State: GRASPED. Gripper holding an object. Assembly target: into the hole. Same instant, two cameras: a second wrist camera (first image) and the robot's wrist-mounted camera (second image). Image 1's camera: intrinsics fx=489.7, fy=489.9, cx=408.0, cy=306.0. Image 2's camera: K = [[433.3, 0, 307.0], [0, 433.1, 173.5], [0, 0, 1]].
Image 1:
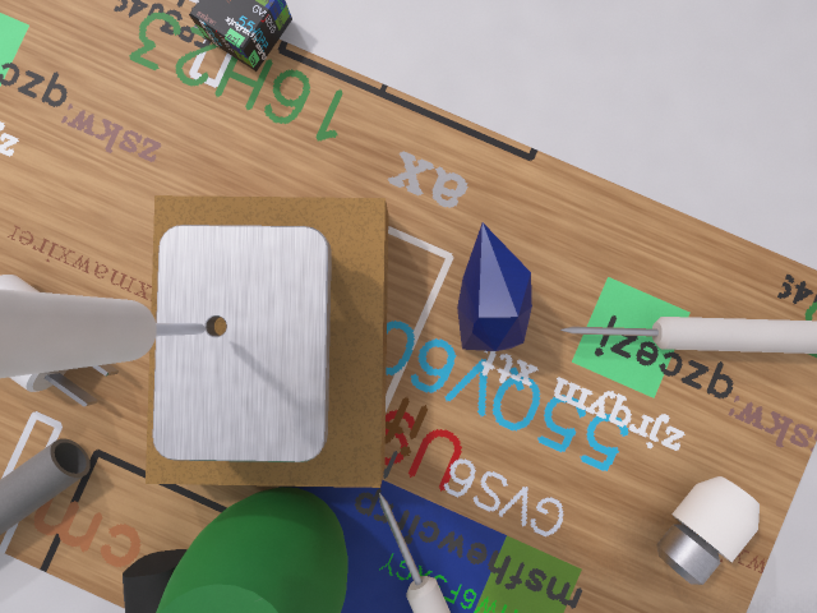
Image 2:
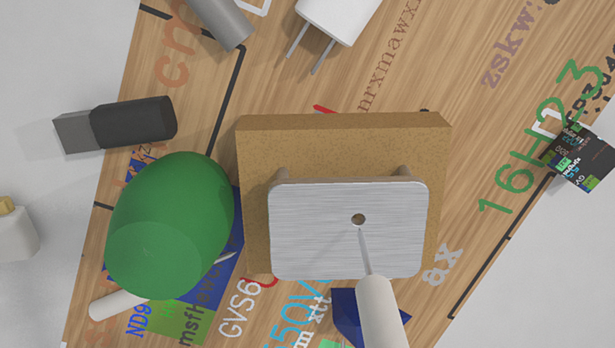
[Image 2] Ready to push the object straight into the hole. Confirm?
Yes. It's lined up and straight, so slide it straight in.
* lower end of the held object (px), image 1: (206, 328)
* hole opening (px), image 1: (215, 326)
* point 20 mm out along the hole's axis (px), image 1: (181, 326)
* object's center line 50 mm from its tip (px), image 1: (73, 331)
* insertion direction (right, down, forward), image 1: [0.01, 0.04, 1.00]
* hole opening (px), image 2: (358, 219)
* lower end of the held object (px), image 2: (359, 228)
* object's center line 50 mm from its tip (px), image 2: (380, 321)
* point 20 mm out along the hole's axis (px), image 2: (365, 248)
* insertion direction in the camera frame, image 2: [-0.02, -0.42, 0.91]
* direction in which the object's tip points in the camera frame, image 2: [-0.02, -0.42, 0.91]
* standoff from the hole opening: 6.2 mm
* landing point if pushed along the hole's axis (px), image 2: (357, 220)
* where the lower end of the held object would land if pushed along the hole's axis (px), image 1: (215, 328)
